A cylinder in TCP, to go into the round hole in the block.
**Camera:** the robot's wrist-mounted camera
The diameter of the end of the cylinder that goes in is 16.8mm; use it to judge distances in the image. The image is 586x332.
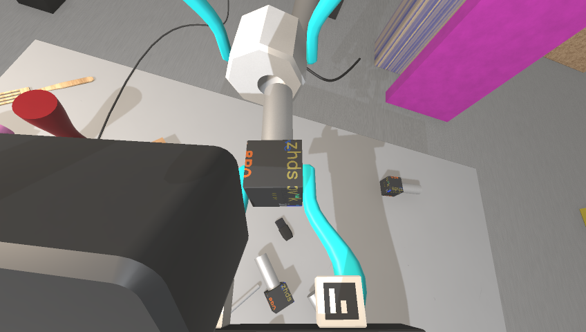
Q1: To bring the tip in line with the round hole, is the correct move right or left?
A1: Left
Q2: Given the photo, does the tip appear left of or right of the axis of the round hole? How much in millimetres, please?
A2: 5 mm right
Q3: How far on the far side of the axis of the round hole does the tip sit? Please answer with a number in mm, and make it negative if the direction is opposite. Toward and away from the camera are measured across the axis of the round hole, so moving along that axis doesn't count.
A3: 3
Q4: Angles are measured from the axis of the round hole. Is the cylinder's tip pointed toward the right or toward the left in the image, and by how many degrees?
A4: Toward the left, 6°
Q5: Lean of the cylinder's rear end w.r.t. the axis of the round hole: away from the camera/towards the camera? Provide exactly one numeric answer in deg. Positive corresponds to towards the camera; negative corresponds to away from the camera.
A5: 1
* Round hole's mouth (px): (271, 86)
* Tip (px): (278, 93)
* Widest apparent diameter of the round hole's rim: 29 px
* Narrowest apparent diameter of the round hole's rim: 21 px
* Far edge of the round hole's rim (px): (270, 96)
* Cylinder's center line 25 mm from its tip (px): (277, 128)
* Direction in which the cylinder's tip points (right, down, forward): [-0.01, -0.88, 0.47]
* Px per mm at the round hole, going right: 1.7
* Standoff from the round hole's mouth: 1 mm
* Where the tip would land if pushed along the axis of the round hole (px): (278, 92)
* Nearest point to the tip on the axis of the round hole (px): (271, 88)
